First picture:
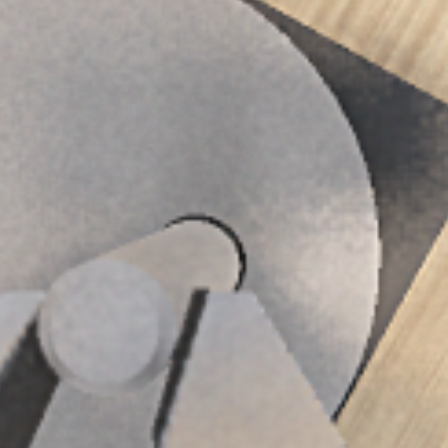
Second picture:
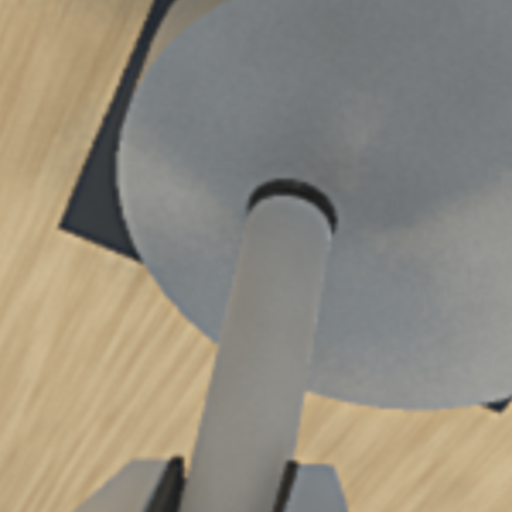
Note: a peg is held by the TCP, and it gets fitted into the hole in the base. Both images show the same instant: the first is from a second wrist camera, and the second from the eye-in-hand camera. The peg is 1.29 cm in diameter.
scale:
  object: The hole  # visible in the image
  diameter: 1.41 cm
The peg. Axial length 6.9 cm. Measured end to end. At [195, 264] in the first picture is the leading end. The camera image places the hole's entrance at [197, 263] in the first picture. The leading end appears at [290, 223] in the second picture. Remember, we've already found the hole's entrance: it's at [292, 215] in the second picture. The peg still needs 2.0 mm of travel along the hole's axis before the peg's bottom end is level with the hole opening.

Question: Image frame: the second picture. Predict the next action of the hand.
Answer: It's lined up and straight, so slide it straight in.
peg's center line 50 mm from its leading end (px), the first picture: [138, 306]
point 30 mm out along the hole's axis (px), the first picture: [167, 284]
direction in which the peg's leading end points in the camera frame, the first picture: [0.00, -0.15, 0.99]
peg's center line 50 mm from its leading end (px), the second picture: [242, 465]
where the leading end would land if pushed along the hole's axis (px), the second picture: [292, 215]
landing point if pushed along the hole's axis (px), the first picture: [197, 263]
